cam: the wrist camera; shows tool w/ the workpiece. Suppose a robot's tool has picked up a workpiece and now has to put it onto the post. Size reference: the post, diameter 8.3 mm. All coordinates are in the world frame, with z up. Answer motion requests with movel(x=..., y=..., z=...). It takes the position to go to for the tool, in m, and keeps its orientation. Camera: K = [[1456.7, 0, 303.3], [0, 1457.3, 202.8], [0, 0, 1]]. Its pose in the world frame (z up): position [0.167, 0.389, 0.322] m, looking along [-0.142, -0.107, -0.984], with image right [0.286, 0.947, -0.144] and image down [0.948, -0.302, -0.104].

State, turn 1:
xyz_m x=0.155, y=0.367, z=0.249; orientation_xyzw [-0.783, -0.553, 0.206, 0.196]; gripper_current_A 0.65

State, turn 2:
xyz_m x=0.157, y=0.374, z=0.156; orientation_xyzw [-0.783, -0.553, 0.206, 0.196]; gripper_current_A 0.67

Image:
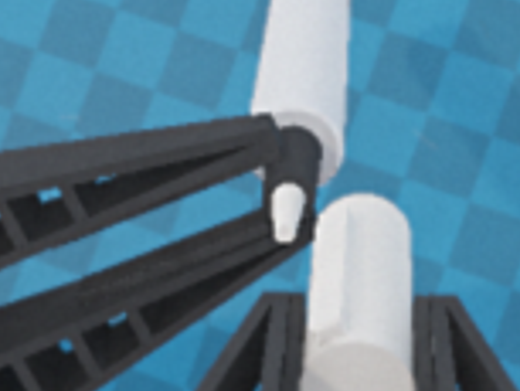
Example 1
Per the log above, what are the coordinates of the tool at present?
x=0.157, y=0.374, z=0.156
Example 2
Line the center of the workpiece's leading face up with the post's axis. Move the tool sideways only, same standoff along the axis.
movel(x=0.154, y=0.365, z=0.157)
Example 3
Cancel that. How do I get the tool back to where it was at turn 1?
movel(x=0.155, y=0.367, z=0.249)
